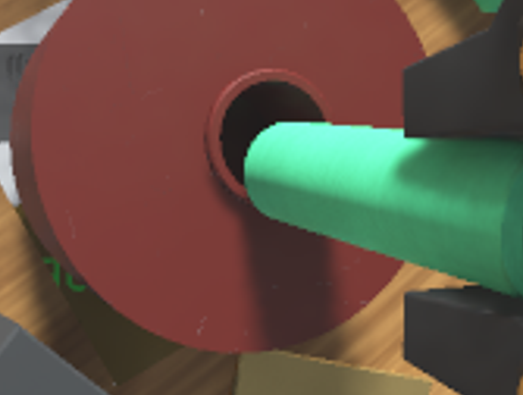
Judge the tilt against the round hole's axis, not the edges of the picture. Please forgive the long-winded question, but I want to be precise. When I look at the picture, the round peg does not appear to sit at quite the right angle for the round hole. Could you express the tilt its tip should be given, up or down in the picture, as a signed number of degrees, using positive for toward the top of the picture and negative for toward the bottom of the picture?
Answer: -5°

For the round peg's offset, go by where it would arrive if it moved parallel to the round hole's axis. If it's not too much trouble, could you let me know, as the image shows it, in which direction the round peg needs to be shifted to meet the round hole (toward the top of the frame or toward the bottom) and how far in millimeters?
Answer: Toward the top of the frame, 5.0 mm

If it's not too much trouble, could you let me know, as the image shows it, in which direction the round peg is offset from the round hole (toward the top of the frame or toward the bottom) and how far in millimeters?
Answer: Toward the bottom of the frame, 5.0 mm

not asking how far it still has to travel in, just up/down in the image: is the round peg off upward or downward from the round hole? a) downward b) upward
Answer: a

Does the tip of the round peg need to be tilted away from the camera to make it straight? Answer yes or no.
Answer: yes

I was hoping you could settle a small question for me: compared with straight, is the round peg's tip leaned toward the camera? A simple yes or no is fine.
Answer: Yes

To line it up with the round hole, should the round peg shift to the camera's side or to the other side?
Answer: the camera's side
